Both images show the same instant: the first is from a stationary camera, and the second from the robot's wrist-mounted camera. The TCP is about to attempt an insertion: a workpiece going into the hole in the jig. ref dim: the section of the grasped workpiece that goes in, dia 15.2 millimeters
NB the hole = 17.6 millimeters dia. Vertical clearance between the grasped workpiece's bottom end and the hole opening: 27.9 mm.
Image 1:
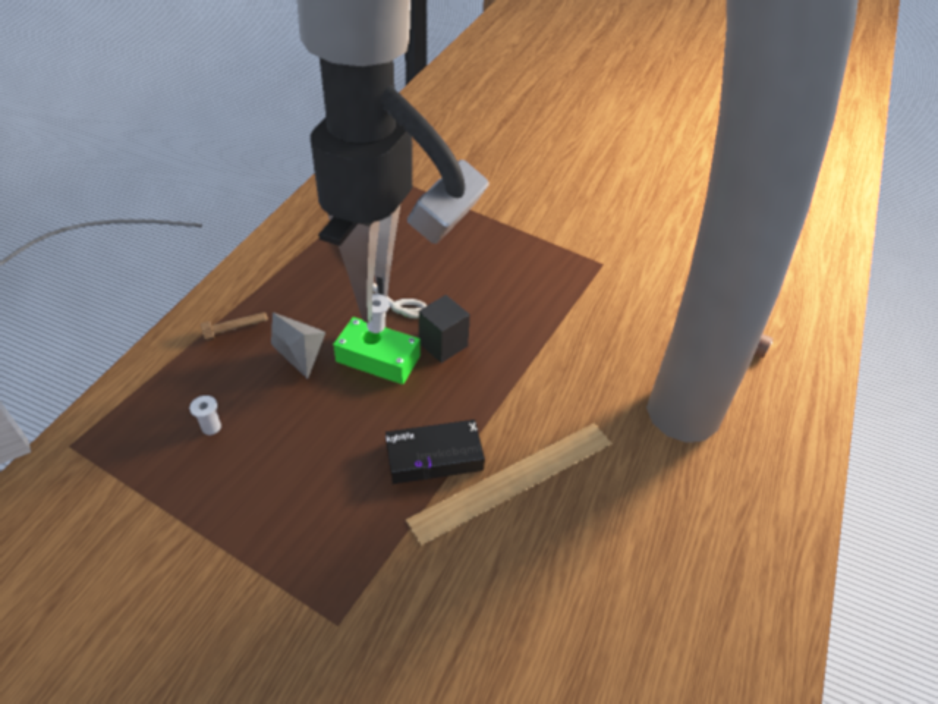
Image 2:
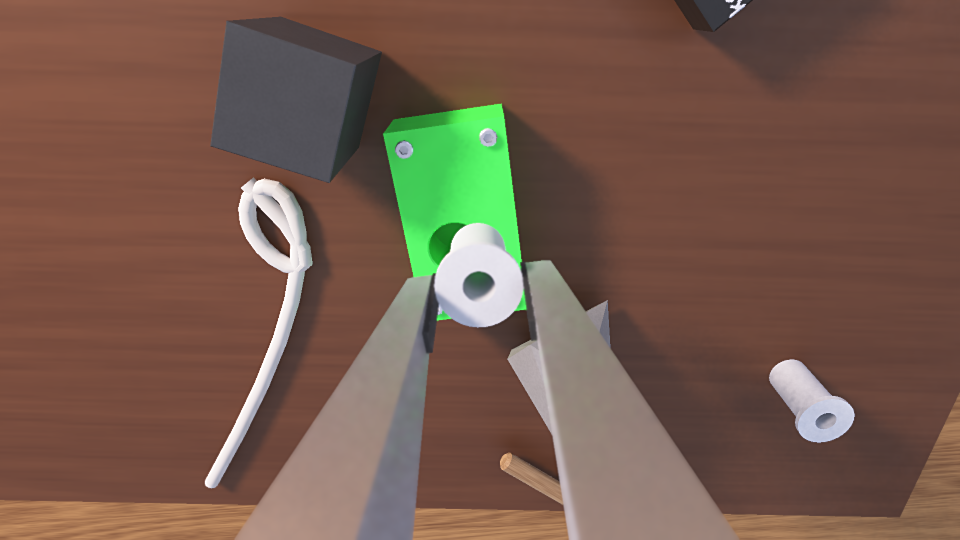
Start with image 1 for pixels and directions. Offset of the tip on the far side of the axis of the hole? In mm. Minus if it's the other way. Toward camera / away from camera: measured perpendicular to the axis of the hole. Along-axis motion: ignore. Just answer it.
-13.2
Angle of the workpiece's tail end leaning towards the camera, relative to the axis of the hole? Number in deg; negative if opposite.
4
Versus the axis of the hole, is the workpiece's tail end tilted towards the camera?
Yes
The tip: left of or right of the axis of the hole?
Right
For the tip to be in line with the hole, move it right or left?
Left
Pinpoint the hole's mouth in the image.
(371, 337)
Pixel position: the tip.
(375, 325)
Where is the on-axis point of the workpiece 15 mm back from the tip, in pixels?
(376, 314)
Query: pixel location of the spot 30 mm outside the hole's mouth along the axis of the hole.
(369, 313)
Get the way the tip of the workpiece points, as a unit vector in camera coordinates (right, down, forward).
[-0.13, 0.61, 0.78]
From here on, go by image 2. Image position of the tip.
(478, 249)
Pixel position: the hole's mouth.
(455, 248)
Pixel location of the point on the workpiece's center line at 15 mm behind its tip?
(478, 266)
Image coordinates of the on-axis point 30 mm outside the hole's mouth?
(451, 289)
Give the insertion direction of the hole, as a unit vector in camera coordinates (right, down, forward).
[0.00, -0.43, 0.90]
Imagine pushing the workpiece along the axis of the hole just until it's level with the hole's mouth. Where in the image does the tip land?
(478, 215)
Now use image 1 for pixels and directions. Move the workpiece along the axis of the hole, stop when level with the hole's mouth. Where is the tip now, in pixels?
(377, 347)
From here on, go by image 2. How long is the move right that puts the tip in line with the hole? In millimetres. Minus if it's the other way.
-6.9
